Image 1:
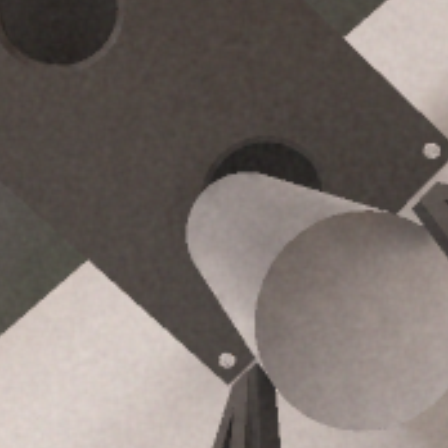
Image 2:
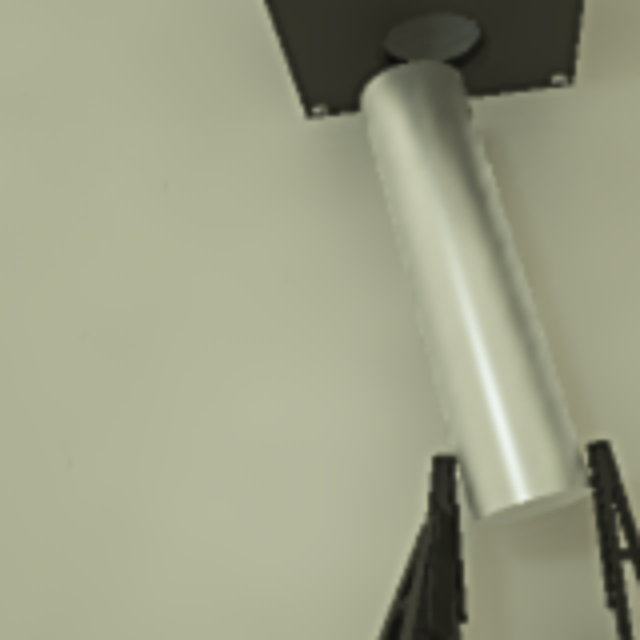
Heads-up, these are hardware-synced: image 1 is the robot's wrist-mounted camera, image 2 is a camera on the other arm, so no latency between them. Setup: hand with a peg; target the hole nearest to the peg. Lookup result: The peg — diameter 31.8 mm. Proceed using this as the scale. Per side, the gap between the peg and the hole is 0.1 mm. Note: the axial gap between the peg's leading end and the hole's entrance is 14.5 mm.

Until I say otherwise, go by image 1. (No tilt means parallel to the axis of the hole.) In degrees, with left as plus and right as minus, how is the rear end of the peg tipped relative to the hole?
-5°
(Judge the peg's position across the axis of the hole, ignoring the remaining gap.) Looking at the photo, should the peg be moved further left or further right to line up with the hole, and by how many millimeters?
Further right, 5.8 mm
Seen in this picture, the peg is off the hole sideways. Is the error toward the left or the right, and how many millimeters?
Toward the left, 5.8 mm
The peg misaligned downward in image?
Yes
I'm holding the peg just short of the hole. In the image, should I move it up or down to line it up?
up
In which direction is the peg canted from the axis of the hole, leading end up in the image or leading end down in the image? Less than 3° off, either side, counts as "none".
Down
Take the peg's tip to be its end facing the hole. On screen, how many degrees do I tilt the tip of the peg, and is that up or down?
6°, up
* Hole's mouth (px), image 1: [266, 200]
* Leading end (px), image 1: [247, 232]
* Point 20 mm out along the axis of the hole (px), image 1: [270, 214]
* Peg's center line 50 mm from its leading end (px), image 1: [277, 255]
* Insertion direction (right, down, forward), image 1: [-0.03, -0.13, 0.99]
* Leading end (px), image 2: [412, 93]
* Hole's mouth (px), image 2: [433, 51]
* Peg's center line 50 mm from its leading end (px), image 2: [453, 236]
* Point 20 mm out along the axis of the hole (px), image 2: [441, 105]
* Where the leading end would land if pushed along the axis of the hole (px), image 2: [407, 54]
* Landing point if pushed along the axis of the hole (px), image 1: [245, 222]
